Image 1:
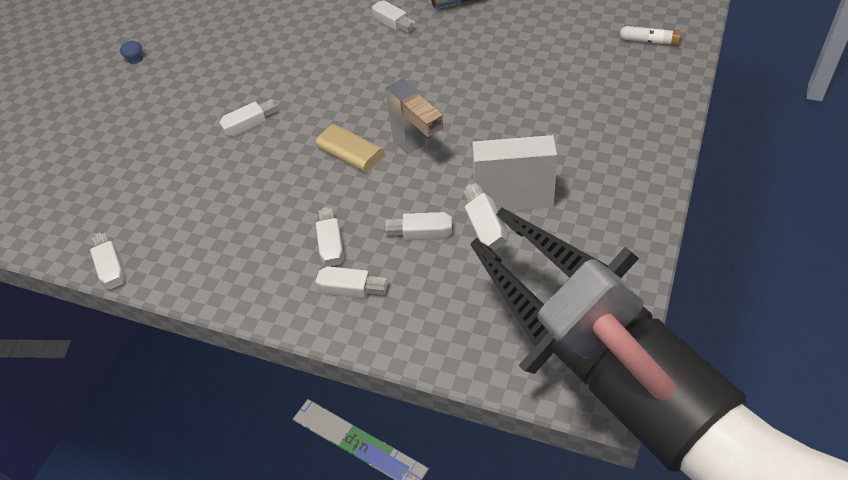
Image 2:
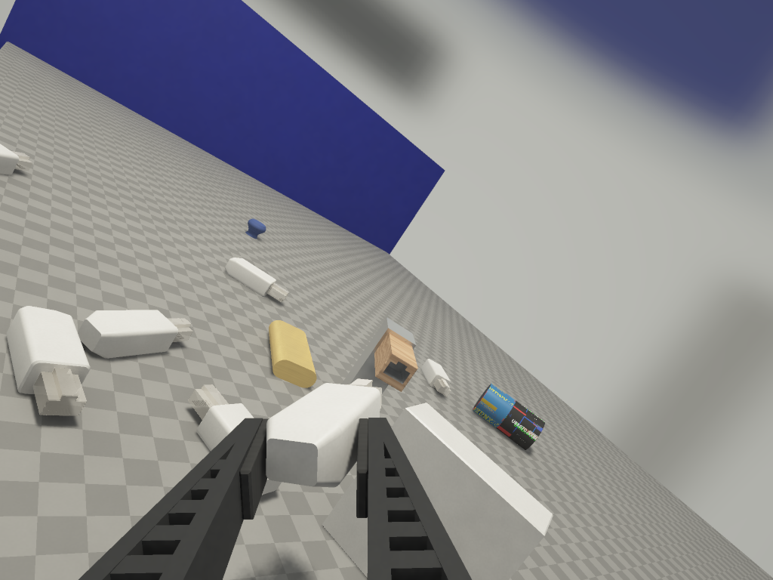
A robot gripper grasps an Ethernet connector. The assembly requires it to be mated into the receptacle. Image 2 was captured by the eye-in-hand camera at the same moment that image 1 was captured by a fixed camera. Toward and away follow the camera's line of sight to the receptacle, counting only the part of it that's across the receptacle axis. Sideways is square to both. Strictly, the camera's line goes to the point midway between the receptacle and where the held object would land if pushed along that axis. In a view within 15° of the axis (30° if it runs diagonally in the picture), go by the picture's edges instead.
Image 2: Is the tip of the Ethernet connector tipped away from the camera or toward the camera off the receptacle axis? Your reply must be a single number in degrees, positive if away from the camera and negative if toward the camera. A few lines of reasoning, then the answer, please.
Tip at x=364, y=395
50 mm back along its center line: x=300, y=453
If it were straight, that would be at x=363, y=493
The difference has a component of 37.8 px toward the camera
At about 3.97 px/mm, that's 37.8 / 3.97 = 9.5 mm
Its back end leans asin(9.5 / 50) = 11° that way, so its tip points away from the camera
Final answer: 11
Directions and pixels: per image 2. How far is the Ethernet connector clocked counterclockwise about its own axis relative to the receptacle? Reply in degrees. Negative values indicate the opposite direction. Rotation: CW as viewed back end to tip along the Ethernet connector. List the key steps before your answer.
Across its tip, its midline runs from x=347, y=394 to x=381, y=397
Matched to the receptacle, that would run from x=350, y=385 to x=378, y=406
So it's rolled about 32° counterclockwise
Final answer: 32
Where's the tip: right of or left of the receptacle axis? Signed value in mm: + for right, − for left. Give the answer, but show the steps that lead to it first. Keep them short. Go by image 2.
Tip at x=364, y=395, receptacle at x=396, y=372
Gap along the axis ≈ 83.8 mm
Pushed straight in, it lands at x=365, y=322
Its miss has a component of 26.7 px left
Scale that way ≈ 1.97 px/mm
Offset = 26.7 / 1.97 = 13.6 mm
Final answer: -13.6
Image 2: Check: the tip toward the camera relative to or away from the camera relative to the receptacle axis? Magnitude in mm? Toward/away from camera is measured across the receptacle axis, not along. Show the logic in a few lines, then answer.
Image 2: tip at x=364, y=395, receptacle at x=396, y=372
Image 1: tip at x=471, y=188, receptacle at x=435, y=126
Let g be the gap along the axis, d the offset away from image 2's camera, and s the offset to the right in image 2
s ≈ -13.5 mm
In image 2 it looks 5.7 mm out along the axis: 0.39 g + 0.92 d + 0.07 s = 5.7
In image 1 it looks 50.3 mm out along the axis: 0.79 g + 0.61 d - 0.08 s = 50.3
Solving: g = 84.3 mm, d = -28.5 mm
Final answer: Toward, 28.5 mm
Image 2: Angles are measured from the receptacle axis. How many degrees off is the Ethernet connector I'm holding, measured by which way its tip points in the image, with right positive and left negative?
15°
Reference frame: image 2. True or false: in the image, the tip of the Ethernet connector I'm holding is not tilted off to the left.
True
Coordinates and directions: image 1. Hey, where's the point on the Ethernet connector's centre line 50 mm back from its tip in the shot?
x=495, y=238
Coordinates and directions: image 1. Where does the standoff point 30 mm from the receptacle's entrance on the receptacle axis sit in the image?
x=457, y=145
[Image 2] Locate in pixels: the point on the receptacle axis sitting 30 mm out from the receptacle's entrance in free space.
x=400, y=398
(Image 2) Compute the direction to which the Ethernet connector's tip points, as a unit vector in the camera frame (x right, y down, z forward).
[0.23, -0.05, 0.97]
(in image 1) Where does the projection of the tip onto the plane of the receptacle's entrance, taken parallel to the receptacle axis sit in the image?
x=406, y=129
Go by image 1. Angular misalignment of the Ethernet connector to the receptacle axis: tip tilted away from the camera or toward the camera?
Away
